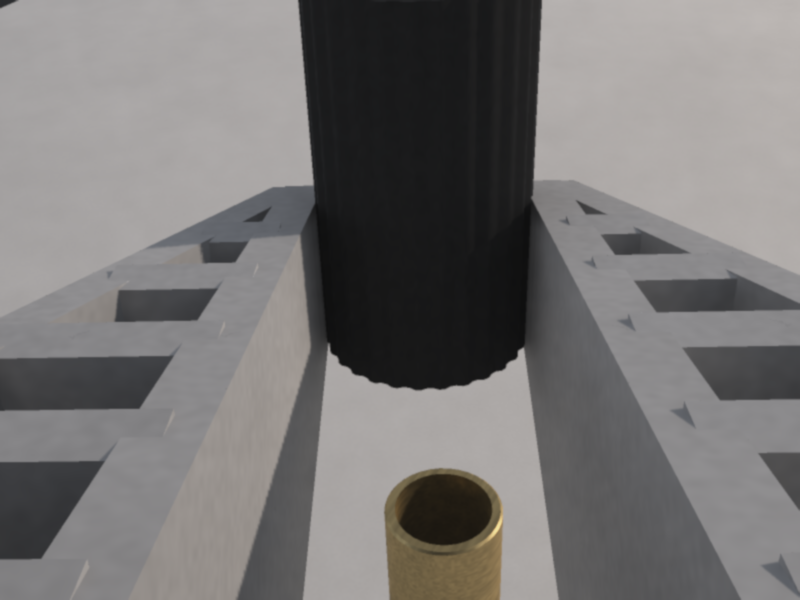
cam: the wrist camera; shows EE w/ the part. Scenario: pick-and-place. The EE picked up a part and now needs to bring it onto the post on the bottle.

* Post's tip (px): (443, 508)
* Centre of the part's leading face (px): (426, 331)
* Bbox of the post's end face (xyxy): [384, 466, 503, 553]
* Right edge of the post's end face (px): (503, 507)
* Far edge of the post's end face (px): (442, 466)
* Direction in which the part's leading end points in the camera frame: [0.04, 0.86, 0.52]
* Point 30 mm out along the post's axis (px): (439, 245)
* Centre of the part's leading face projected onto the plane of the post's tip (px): (430, 521)
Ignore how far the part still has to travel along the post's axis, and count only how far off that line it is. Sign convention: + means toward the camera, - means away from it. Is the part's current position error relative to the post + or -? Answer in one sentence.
The error is +.
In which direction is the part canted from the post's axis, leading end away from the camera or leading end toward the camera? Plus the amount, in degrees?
Toward, 2°
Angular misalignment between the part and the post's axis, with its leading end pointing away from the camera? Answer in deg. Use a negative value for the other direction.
-2
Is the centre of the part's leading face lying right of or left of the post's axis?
Left
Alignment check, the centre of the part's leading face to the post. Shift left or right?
Right
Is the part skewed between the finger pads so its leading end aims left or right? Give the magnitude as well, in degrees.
0°
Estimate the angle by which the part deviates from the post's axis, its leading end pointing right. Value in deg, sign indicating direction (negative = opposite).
0
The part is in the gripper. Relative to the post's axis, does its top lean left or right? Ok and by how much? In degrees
0°
